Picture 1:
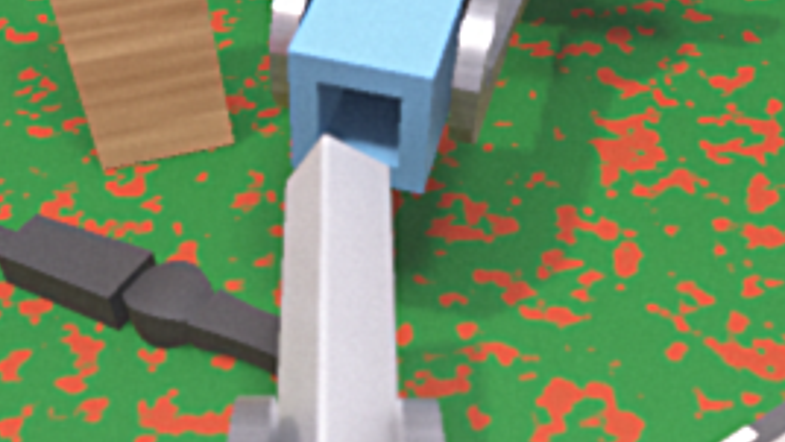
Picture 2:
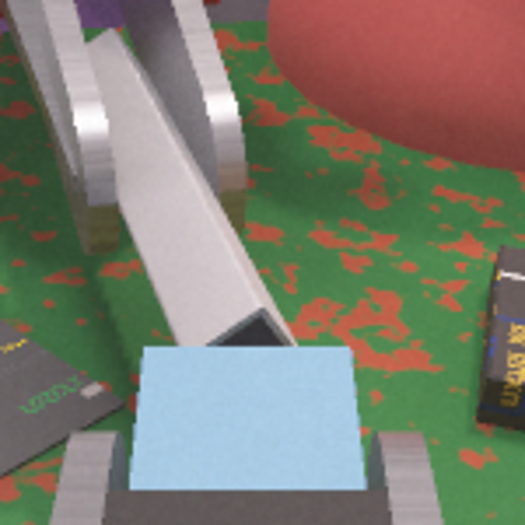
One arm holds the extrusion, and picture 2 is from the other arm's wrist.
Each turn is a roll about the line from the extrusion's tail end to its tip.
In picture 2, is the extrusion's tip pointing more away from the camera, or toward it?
toward
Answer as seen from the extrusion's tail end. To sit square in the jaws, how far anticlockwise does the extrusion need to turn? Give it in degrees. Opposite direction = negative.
32
